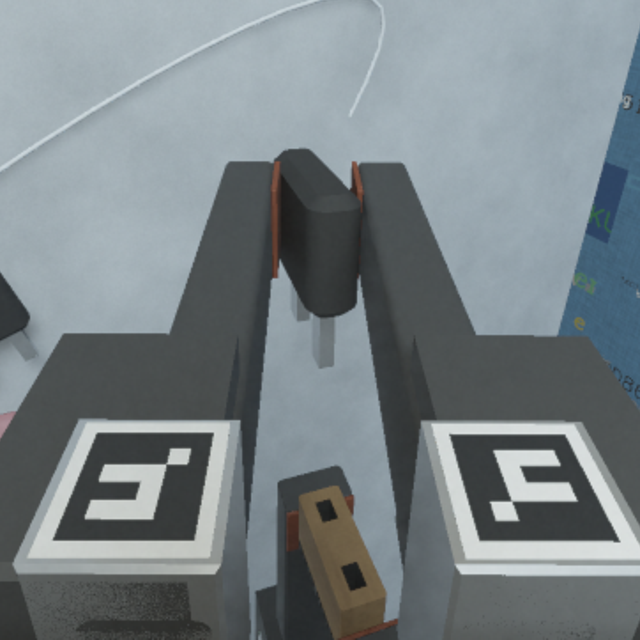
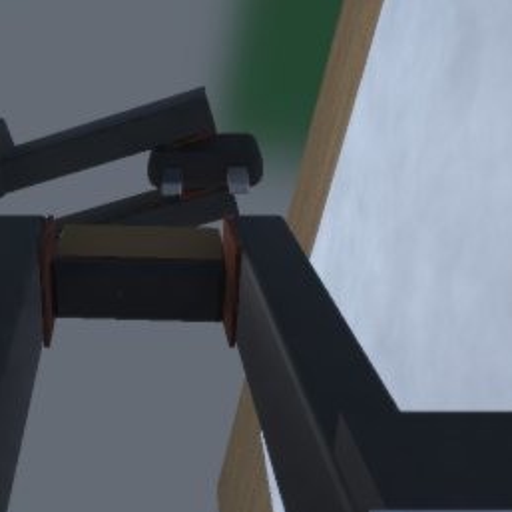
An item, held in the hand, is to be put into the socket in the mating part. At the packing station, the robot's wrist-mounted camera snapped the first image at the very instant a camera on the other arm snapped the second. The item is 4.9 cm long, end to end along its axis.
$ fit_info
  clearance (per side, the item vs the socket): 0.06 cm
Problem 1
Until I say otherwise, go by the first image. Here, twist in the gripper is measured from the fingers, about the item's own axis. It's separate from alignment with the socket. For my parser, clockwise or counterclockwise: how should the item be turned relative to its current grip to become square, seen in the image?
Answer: clockwise
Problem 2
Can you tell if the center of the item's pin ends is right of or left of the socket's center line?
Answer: left
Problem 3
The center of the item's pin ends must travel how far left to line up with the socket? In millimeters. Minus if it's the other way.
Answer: -9.7
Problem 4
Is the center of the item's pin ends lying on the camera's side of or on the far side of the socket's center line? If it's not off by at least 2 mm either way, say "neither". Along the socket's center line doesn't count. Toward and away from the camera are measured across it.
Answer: far side
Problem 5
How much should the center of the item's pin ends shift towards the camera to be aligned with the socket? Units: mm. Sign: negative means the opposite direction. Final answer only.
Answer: 16.3
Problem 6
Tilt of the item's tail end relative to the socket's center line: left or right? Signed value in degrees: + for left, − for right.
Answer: 0
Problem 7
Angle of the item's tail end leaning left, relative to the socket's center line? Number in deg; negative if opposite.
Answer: 0
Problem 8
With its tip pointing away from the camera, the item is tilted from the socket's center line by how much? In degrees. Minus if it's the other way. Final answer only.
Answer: -2
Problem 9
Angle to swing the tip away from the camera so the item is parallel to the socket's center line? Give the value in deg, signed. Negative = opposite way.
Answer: 2
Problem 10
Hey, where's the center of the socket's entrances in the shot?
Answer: x=339, y=541
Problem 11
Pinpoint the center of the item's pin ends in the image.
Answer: x=310, y=337
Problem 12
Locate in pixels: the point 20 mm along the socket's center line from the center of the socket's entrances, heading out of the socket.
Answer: x=341, y=493
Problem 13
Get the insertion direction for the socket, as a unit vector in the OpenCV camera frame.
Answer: [-0.01, 0.90, 0.43]
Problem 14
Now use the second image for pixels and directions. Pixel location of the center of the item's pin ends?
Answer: x=205, y=188
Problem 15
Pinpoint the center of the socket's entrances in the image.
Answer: x=141, y=251
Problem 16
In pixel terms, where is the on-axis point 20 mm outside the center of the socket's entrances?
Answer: x=144, y=222
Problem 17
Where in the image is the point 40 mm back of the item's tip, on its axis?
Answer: x=204, y=154
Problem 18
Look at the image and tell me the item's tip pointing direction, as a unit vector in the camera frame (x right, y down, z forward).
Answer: [-0.09, 0.41, -0.91]
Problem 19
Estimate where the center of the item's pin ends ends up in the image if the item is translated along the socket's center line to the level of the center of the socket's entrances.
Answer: x=217, y=265
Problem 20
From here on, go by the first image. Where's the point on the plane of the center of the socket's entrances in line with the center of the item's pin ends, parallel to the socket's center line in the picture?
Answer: x=308, y=493
